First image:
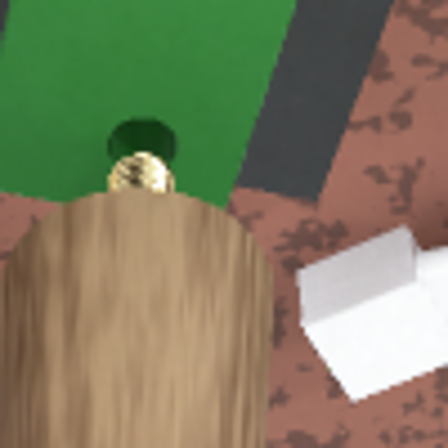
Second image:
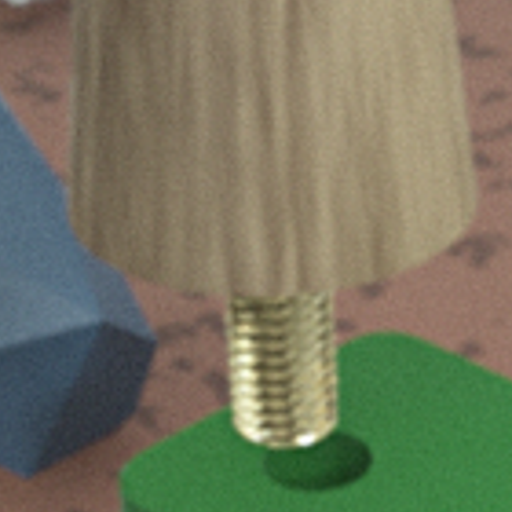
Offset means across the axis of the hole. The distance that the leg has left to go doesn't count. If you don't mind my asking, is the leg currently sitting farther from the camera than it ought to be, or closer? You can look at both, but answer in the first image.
farther
